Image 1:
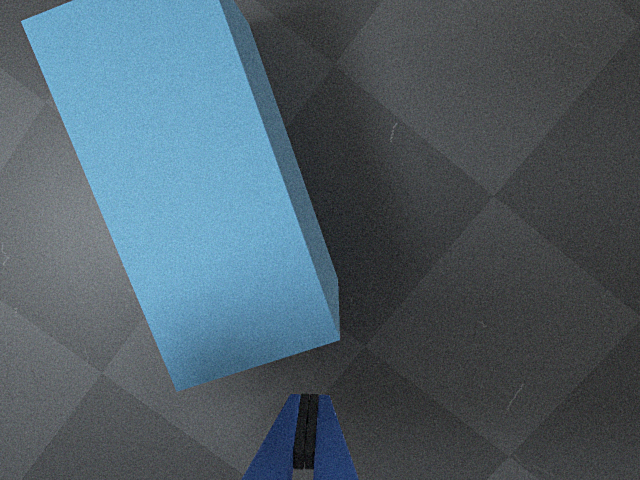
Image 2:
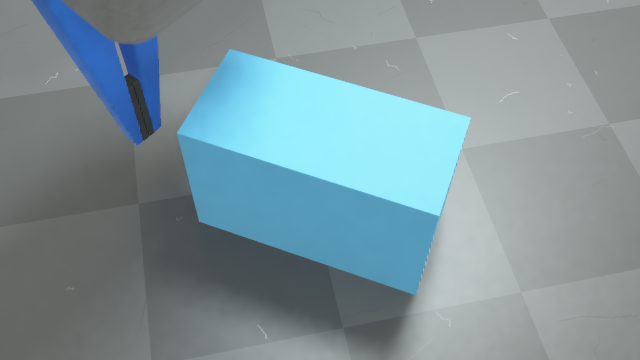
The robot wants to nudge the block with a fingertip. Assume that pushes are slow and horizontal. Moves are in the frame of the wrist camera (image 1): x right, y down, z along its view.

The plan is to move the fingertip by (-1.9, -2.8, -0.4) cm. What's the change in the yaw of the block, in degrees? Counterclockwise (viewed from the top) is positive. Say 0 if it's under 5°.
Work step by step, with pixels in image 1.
The push goes from (309, 401) to (229, 289).
In image 1, it goes mostly up.
The center of mass is at (217, 181). Projected to the push's height, it's at (226, 179).
The push's line passes left of the center of mass.
Pushing up, left of the center of mass, turns it clockwise.
Answer: -13

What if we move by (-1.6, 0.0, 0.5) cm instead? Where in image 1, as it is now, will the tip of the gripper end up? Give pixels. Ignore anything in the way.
(248, 396)
